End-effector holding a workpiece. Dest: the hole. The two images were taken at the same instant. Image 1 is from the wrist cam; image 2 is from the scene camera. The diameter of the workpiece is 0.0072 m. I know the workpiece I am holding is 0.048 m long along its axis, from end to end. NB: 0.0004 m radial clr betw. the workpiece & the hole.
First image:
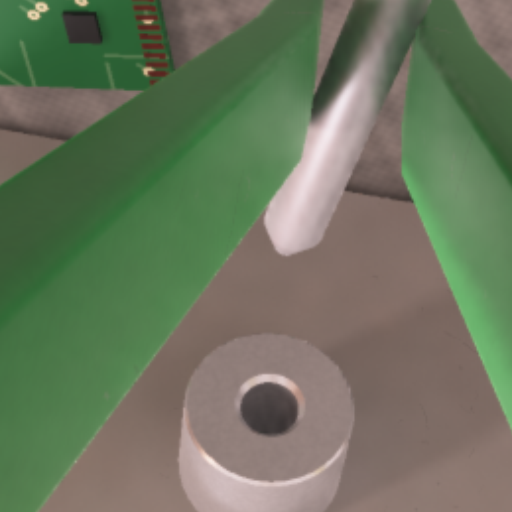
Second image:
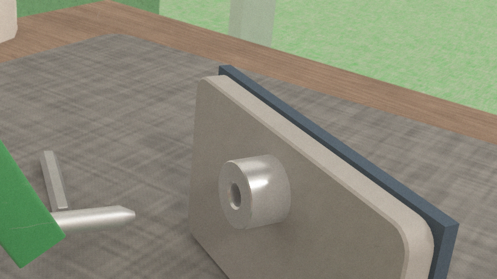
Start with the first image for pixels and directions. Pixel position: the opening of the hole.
[270, 404]
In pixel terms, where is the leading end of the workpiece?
[285, 246]
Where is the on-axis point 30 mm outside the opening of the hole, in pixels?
[292, 270]
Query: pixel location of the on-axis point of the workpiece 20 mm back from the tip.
[331, 139]
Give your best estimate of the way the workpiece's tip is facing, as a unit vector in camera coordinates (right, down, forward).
[-0.30, 0.71, 0.63]
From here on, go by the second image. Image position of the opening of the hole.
[234, 195]
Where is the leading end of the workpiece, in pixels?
[134, 215]
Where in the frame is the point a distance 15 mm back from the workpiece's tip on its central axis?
[84, 221]
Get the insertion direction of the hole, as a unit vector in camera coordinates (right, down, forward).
[0.87, -0.12, 0.48]
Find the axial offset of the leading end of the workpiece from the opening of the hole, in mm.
34.9
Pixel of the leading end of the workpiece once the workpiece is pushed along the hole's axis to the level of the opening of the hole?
[236, 196]
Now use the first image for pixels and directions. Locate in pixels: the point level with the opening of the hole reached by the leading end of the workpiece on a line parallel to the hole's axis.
[259, 404]
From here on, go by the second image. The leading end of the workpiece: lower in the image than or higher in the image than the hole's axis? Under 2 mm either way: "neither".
neither
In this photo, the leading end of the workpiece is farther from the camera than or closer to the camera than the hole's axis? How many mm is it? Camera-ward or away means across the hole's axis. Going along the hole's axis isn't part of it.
1.3 mm closer
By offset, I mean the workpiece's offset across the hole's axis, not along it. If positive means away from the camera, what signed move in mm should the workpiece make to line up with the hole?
+1.3 mm
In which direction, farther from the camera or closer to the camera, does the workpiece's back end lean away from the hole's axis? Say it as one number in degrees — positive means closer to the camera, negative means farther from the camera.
-8
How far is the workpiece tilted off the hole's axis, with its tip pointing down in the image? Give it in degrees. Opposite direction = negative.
+4
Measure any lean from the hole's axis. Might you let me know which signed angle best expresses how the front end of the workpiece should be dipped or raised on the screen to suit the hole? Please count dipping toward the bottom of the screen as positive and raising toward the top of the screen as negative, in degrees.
-4°
